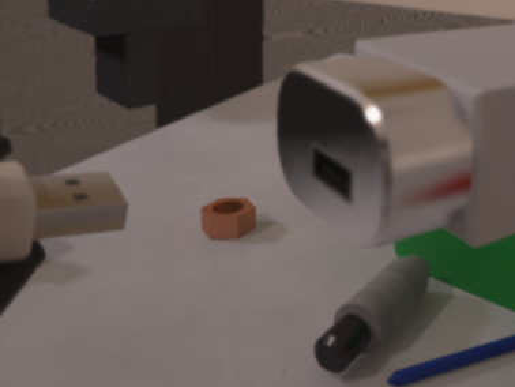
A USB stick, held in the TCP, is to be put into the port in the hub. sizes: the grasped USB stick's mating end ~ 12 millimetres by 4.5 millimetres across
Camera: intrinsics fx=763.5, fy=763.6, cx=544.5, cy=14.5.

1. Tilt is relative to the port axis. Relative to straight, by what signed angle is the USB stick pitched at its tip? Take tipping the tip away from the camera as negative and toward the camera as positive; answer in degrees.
-3°

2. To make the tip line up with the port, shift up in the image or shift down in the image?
down

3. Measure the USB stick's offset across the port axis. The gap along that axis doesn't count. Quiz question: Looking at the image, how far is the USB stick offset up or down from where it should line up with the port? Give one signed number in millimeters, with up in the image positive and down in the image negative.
+3.1 mm

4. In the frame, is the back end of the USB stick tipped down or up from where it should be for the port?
up

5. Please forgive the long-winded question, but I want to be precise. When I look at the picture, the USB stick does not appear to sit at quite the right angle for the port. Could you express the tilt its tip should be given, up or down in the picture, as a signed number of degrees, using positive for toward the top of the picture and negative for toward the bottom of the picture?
+7°

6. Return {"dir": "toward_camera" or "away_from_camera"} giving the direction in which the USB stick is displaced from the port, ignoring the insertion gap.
{"dir": "away_from_camera"}

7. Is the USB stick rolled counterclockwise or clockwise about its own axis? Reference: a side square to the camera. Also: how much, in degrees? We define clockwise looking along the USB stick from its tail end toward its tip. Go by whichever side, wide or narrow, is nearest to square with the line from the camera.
26° clockwise

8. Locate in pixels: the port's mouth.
(331, 173)

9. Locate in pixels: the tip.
(116, 199)

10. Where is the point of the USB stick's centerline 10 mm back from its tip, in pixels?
(40, 206)

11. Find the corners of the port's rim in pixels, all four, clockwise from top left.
(313, 146), (351, 171), (351, 202), (313, 175)

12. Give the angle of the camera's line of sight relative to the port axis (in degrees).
65

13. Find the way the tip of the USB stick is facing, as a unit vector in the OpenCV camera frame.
[0.72, 0.07, 0.69]

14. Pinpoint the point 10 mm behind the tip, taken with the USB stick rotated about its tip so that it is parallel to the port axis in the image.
(39, 215)

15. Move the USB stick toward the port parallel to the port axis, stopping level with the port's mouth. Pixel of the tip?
(276, 165)
